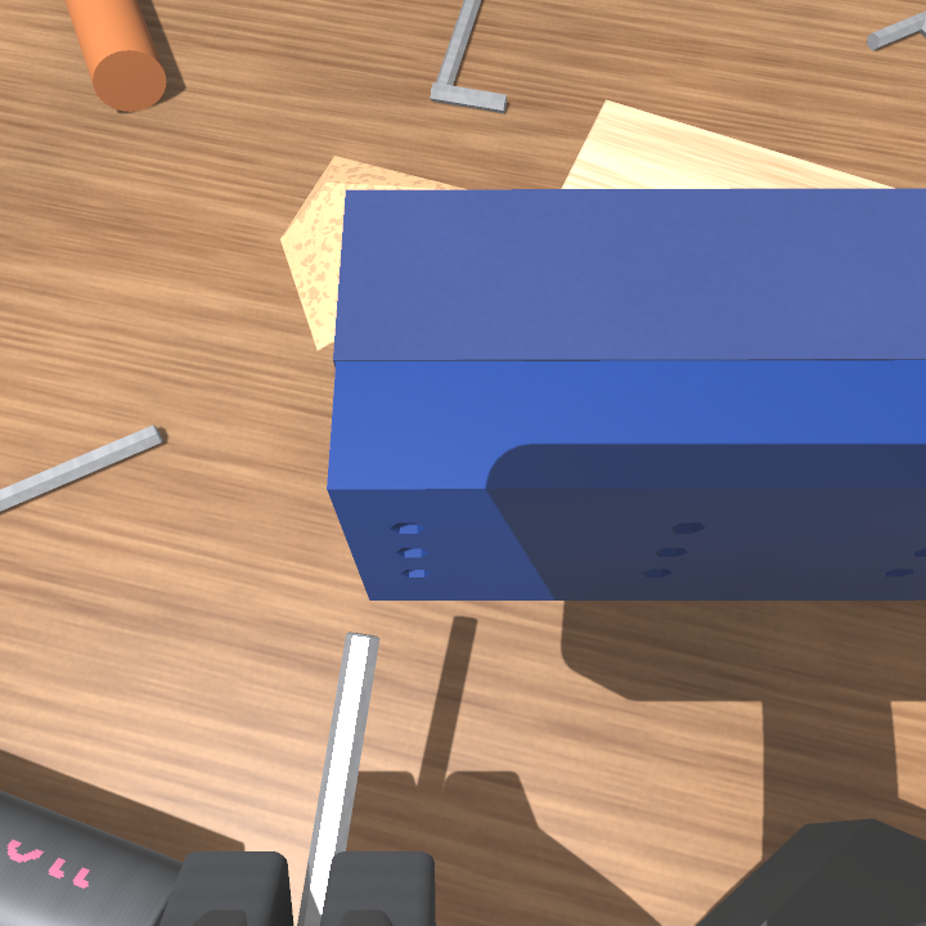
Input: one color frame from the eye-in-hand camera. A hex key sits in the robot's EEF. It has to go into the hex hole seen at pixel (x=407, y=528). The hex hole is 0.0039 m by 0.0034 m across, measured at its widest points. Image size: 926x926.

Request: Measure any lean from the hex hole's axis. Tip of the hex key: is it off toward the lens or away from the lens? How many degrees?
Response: Toward the lens, 15°

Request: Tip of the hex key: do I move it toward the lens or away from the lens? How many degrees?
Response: Away from the lens, 15°

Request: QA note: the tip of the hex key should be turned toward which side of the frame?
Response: Left

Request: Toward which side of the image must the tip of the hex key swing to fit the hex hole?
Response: Left

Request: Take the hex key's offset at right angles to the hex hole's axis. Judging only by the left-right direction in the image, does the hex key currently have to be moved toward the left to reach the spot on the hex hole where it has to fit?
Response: No

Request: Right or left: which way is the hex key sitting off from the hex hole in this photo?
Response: left
